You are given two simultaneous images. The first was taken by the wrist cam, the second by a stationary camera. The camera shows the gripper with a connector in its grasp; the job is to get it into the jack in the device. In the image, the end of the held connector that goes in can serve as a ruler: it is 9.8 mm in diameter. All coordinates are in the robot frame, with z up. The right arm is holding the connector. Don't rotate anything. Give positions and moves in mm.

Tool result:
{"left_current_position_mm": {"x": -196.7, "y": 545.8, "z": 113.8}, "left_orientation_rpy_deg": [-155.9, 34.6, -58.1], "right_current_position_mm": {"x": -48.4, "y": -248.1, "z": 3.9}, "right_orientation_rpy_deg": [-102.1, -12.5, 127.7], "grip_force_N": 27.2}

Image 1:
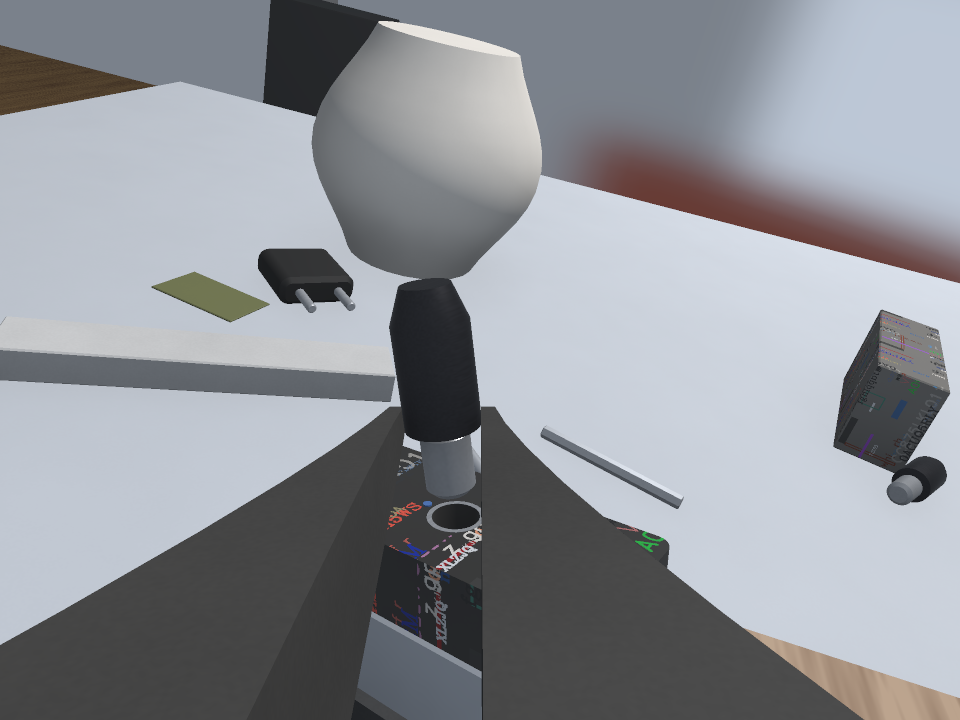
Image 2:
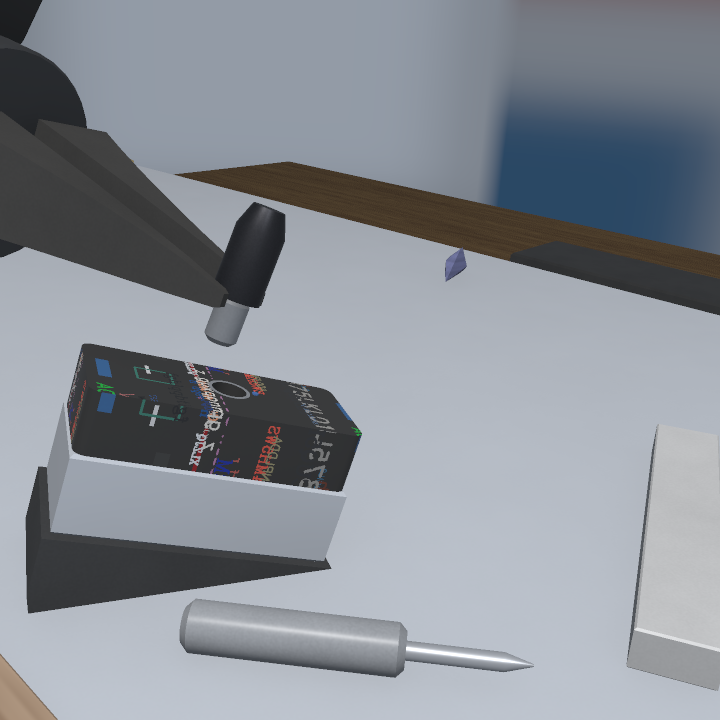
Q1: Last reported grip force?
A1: 27.2 N
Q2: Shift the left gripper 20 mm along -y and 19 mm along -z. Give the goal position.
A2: {"x": -196.7, "y": 525.8, "z": 94.8}
